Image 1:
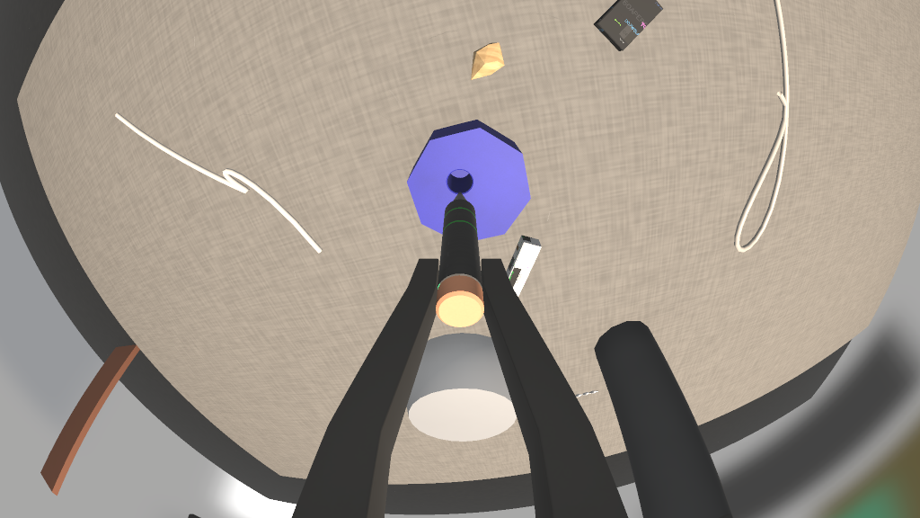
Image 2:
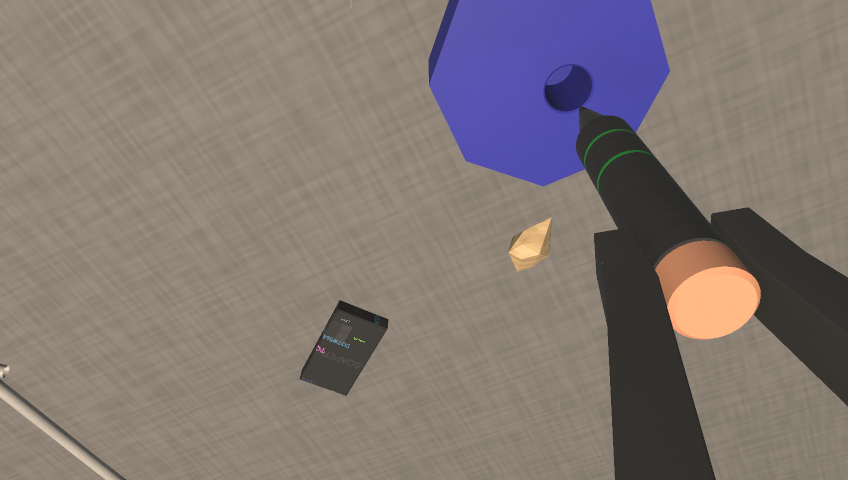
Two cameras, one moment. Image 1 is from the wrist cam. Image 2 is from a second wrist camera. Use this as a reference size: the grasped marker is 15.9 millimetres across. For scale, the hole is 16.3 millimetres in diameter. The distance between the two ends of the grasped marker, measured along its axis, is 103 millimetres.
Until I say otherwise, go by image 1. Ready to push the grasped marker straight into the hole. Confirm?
Yes. It's lined up and straight, so guide it straight in.
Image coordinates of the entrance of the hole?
(459, 182)
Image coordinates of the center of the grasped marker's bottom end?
(459, 193)
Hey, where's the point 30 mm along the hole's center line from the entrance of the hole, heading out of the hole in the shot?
(459, 199)
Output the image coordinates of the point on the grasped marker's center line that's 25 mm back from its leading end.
(459, 210)
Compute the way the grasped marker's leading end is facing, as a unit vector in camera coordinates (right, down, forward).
[0.00, -0.54, 0.84]
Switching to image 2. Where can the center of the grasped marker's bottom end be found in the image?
(581, 108)
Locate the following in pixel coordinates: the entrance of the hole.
(568, 89)
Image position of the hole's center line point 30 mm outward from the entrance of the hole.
(588, 119)
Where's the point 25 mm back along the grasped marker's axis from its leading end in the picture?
(601, 138)
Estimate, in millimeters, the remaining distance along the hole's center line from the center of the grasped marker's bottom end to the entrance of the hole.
20 mm
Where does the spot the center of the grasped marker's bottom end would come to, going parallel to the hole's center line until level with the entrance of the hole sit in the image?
(568, 89)
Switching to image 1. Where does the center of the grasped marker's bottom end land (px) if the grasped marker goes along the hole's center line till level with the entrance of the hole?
(459, 181)
